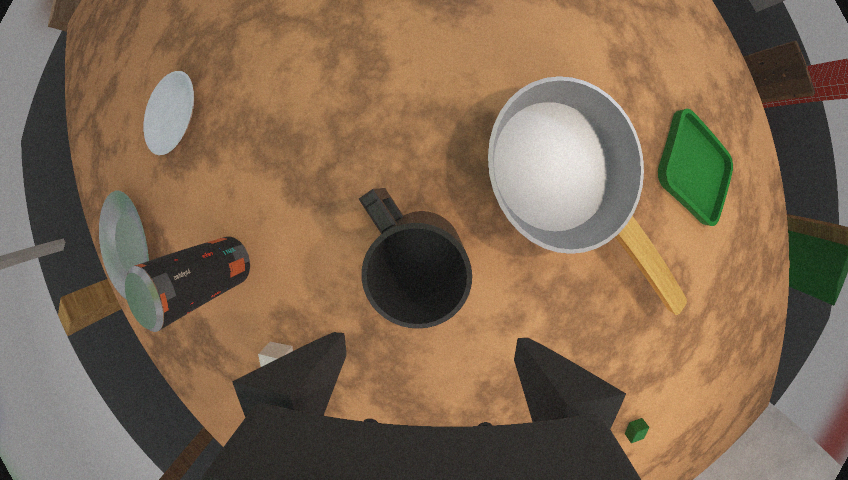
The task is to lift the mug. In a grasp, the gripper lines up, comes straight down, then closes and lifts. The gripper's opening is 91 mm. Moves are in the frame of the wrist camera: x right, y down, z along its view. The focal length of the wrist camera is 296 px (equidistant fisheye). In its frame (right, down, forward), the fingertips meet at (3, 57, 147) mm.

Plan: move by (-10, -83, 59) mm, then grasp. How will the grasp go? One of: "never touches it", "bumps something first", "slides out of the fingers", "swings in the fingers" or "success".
success

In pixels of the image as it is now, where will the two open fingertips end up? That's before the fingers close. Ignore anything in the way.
(351, 202) and (479, 204)

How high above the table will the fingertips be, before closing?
53 mm

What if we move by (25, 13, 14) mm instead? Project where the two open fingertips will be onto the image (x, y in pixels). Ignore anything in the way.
(394, 357) and (545, 356)

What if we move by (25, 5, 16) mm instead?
(393, 343) and (545, 343)
